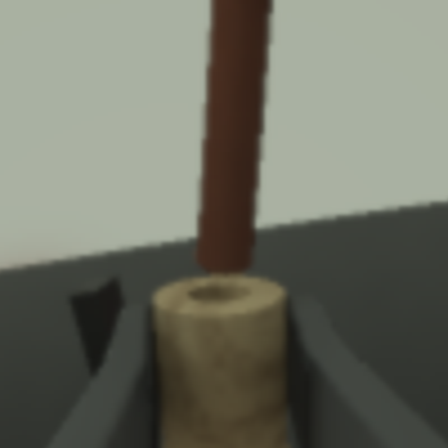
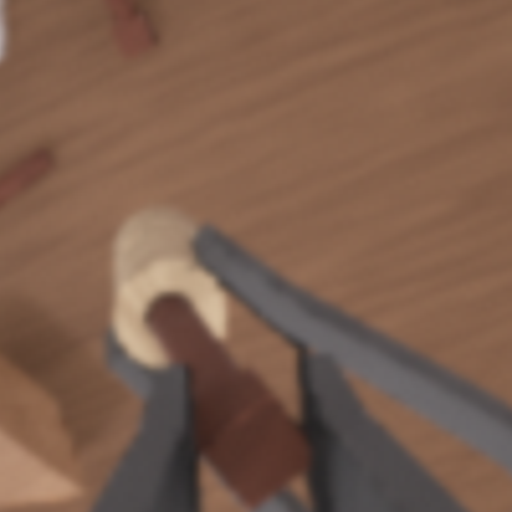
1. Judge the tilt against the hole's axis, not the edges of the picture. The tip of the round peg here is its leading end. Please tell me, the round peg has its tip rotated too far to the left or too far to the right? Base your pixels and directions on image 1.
Too far to the left.

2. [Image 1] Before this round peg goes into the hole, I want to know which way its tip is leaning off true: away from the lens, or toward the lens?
Away from the lens

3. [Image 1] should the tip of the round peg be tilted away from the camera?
no

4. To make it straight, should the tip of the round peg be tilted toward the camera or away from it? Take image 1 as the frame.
The tip should be tilted 4.6° toward the camera.
